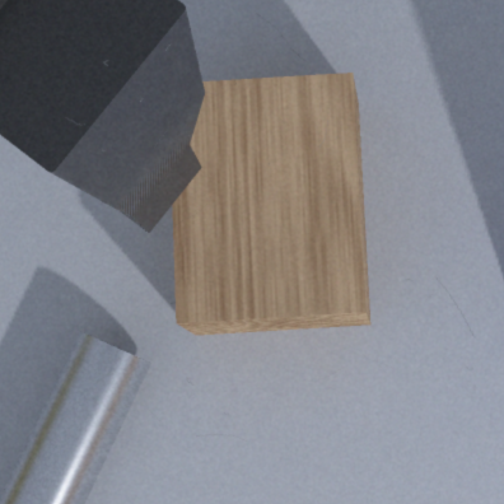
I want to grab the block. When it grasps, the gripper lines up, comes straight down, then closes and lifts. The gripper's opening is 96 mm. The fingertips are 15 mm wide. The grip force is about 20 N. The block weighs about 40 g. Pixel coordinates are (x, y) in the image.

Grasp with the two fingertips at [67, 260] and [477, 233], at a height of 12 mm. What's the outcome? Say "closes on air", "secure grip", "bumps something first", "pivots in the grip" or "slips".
secure grip
